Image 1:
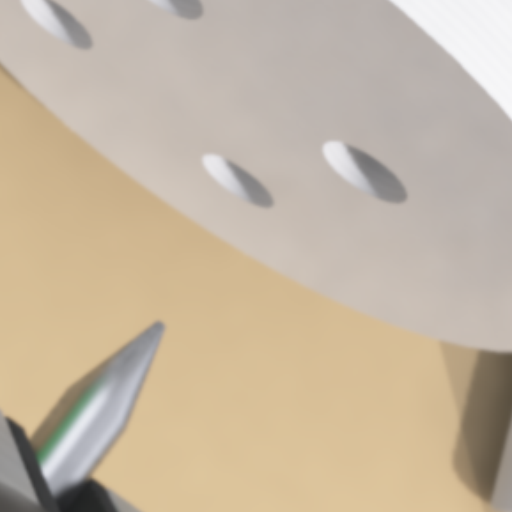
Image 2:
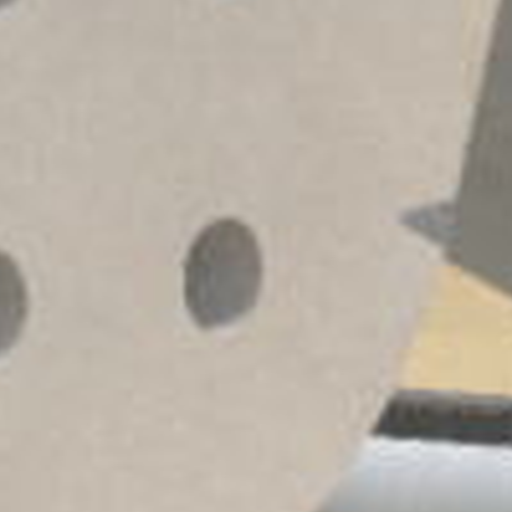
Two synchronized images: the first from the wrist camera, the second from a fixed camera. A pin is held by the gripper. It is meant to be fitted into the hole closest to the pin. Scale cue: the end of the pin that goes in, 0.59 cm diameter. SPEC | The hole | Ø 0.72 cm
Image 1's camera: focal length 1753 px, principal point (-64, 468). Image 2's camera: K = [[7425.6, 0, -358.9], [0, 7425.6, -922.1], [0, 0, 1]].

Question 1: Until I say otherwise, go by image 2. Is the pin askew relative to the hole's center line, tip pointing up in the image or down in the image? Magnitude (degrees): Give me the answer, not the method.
down, 1°
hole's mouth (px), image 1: (238, 181)
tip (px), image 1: (161, 323)
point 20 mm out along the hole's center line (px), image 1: (100, 371)
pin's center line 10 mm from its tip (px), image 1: (88, 420)
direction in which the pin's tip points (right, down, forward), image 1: [0.61, -0.79, 0.09]
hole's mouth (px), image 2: (223, 275)
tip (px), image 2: (403, 217)
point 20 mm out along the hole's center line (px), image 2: (469, 315)
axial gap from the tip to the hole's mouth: 15 mm
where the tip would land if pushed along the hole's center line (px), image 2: (223, 190)
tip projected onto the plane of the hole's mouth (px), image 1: (266, 179)
